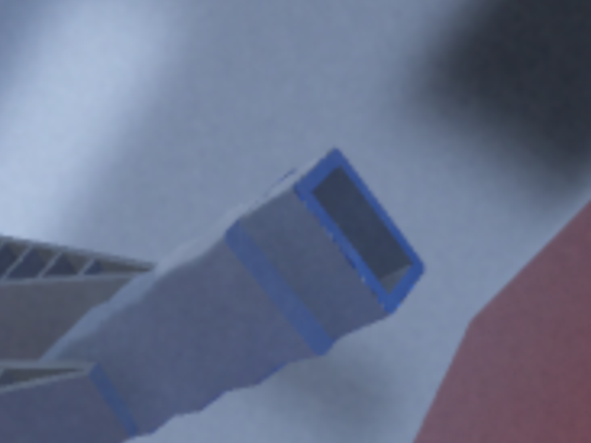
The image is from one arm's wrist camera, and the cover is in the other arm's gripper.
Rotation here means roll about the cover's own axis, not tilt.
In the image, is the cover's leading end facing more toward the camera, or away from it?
Toward

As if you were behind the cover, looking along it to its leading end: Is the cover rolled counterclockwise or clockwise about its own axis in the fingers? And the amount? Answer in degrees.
6 degrees counterclockwise
